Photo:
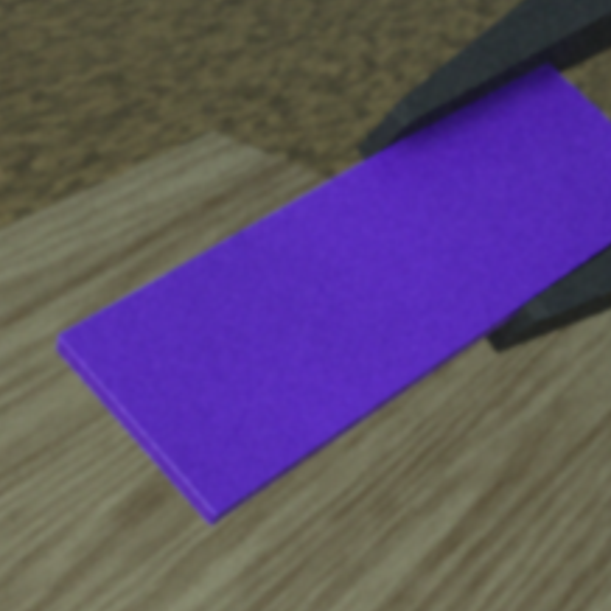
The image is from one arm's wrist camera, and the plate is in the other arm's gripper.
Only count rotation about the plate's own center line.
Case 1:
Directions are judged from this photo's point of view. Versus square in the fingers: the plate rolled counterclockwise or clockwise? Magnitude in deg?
counterclockwise, 13.8°

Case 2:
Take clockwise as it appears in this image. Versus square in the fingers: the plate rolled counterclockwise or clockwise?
counterclockwise

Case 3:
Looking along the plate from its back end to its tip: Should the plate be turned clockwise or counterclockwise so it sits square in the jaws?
counterclockwise

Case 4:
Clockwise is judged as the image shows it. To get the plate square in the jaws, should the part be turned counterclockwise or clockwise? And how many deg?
clockwise, 13.8°
